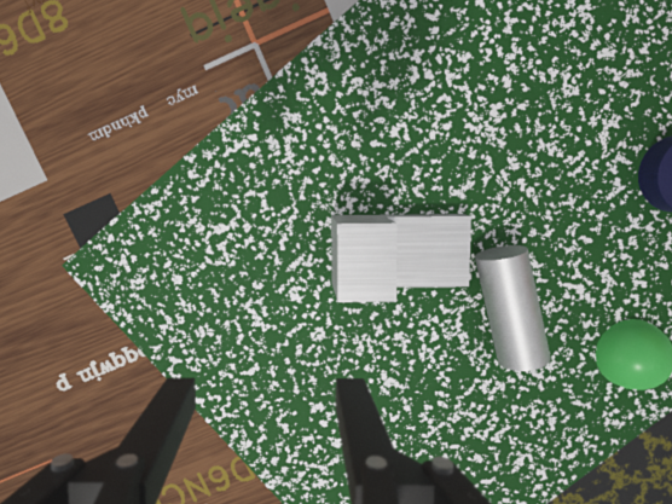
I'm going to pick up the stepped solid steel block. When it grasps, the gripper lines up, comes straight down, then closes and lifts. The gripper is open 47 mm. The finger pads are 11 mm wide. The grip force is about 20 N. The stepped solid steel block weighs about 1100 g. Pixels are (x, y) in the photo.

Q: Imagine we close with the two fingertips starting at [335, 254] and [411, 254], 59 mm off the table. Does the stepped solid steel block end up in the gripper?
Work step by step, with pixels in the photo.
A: Way in: clear.
Between the pads: nothing. They close 8 mm short of it.
Answer: No.
